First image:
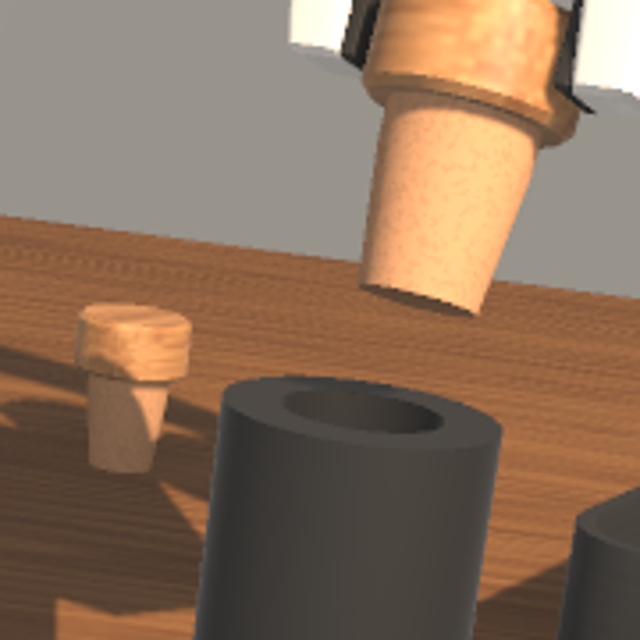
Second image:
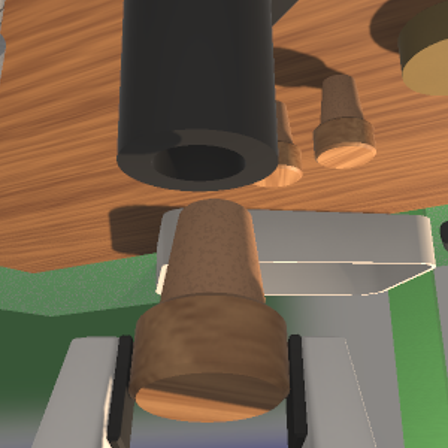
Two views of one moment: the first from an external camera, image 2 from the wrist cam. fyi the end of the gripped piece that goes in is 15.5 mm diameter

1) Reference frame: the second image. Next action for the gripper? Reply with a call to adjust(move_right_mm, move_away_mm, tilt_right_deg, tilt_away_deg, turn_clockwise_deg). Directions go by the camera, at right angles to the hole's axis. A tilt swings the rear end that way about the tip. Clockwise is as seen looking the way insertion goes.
adjust(-2.7, 3.1, 2, 18, 0)
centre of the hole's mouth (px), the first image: [362, 411]
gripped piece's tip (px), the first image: [416, 300]
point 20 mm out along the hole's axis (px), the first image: [390, 211]
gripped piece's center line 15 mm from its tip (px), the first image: [455, 153]
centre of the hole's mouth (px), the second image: [199, 164]
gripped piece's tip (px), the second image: [215, 221]
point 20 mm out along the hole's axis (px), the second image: [199, 276]
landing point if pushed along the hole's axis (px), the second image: [214, 157]
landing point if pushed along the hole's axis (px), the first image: [401, 413]

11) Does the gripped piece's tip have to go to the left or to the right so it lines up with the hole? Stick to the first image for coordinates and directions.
left

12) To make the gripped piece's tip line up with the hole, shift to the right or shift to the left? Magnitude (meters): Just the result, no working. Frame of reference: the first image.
0.004 m left
